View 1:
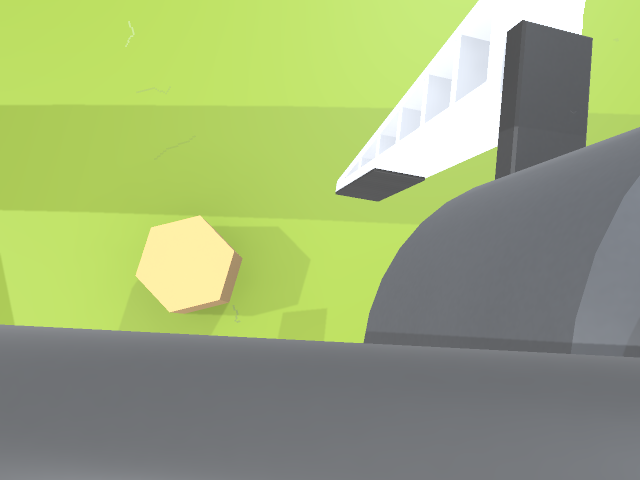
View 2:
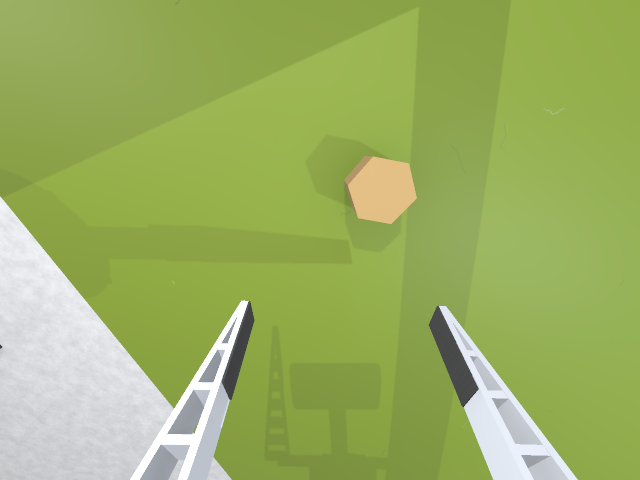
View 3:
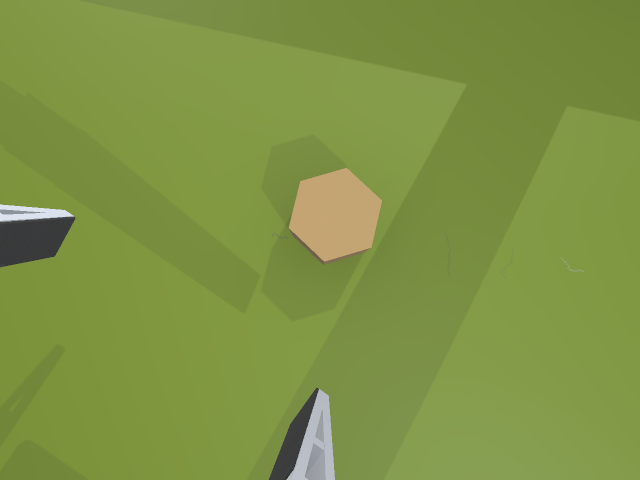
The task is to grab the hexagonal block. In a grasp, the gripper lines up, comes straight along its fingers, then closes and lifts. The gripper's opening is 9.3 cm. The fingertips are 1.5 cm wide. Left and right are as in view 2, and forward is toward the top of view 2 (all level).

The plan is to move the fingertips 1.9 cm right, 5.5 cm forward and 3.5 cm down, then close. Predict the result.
It's held firmly, and lifts cleanly.

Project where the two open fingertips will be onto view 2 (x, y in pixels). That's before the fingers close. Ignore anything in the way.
(293, 193) and (454, 197)

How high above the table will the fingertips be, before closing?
1.3 cm
